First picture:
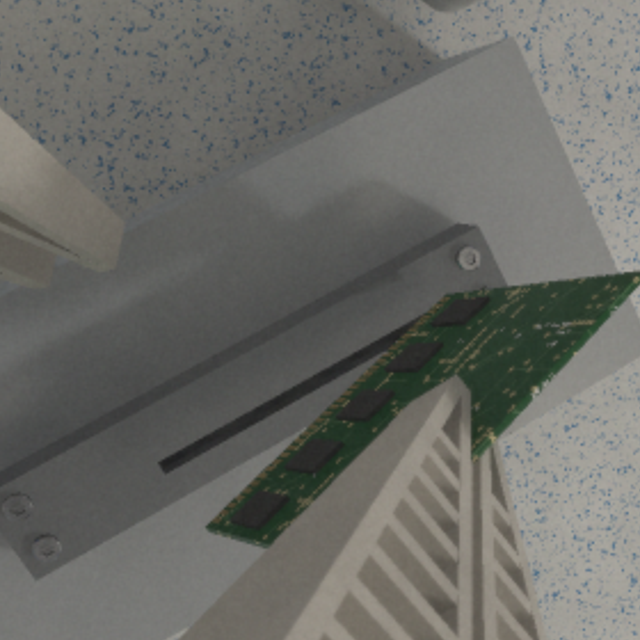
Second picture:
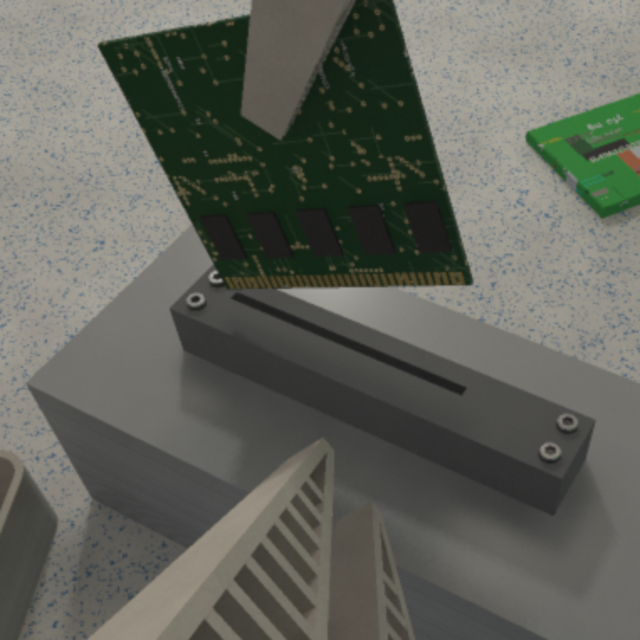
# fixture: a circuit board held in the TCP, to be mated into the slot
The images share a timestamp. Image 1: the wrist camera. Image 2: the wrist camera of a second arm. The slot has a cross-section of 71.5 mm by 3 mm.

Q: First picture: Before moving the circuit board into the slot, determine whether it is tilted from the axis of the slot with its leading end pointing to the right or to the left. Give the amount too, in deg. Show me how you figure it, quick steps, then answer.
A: Leading end at (334, 406)
50 mm back along its center line: (468, 410)
If it were straight, that would be at (392, 462)
The difference has a component of 81.1 px to the right
At about 5.94 px/mm, that's 81.1 / 5.94 = 13.7 mm
Its rear end leans asin(13.7 / 50) = 16° that way, so its leading end points to the left
Final answer: Left, 16 degrees
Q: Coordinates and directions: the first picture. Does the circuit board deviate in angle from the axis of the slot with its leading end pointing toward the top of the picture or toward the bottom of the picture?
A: Down
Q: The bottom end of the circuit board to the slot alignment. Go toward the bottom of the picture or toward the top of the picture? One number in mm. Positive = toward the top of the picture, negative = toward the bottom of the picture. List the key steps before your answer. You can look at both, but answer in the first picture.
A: Leading end at (334, 406), slot at (313, 383)
Gap along the axis ≈ 17.4 mm
Pushed straight in, it lands at (319, 391)
Its miss has a component of 8.2 px toward the bottom of the picture
Scale that way ≈ 4.6 px/mm
Offset = 8.2 / 4.6 = 1.8 mm
Final answer: 1.8
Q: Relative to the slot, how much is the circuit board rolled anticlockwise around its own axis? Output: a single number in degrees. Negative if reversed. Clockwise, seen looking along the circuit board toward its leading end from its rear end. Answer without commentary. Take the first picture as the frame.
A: 10
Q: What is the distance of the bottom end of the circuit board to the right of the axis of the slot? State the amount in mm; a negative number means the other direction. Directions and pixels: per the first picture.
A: 1.2
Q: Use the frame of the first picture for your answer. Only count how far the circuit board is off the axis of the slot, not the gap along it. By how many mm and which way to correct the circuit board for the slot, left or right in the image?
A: 1.2 mm left
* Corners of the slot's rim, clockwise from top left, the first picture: (157, 462), (452, 297), (458, 309), (165, 474)
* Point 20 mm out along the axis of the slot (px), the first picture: (330, 400)
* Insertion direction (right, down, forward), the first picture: [-0.36, -0.20, 0.91]
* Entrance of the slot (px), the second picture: (344, 341)
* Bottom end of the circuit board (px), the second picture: (342, 286)
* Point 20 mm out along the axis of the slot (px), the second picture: (337, 283)
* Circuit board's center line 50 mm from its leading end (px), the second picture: (259, 89)
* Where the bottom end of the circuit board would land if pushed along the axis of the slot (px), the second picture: (347, 335)
